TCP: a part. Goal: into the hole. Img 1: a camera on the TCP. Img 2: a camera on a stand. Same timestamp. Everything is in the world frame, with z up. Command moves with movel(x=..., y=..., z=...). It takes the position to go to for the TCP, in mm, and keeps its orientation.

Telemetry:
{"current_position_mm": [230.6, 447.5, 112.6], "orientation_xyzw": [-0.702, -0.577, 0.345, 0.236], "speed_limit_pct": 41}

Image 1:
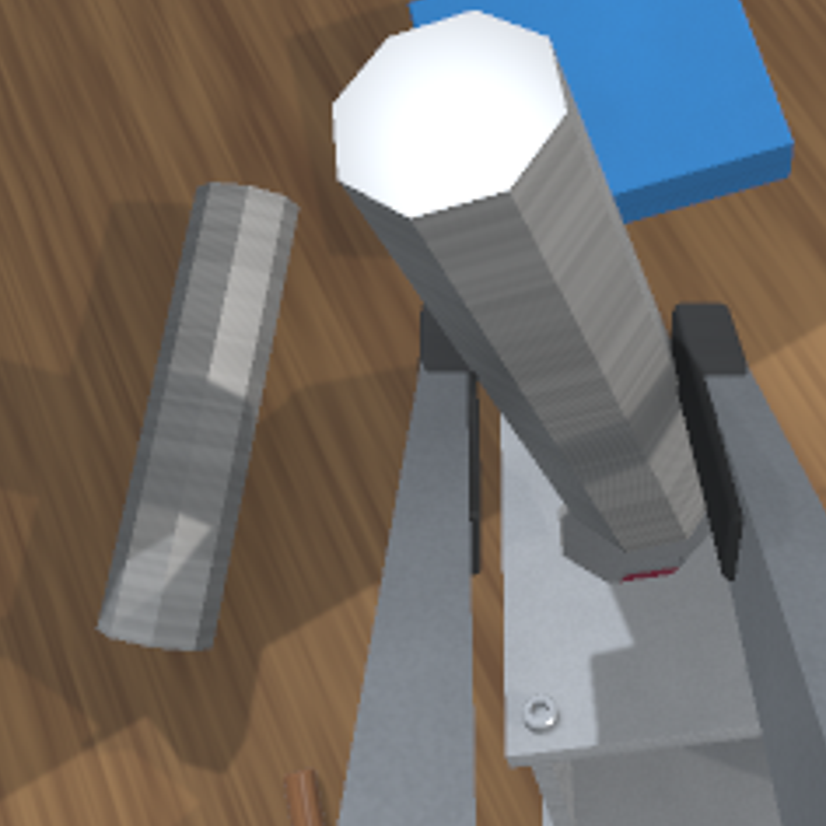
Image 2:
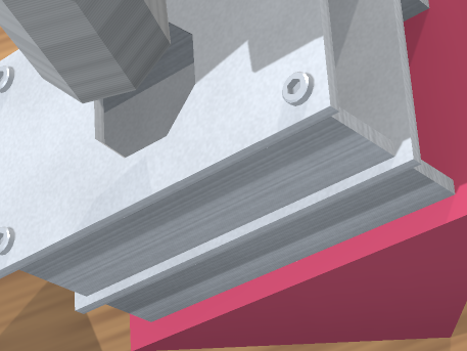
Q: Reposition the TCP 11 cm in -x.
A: movel(x=120.6, y=447.5, z=112.6)
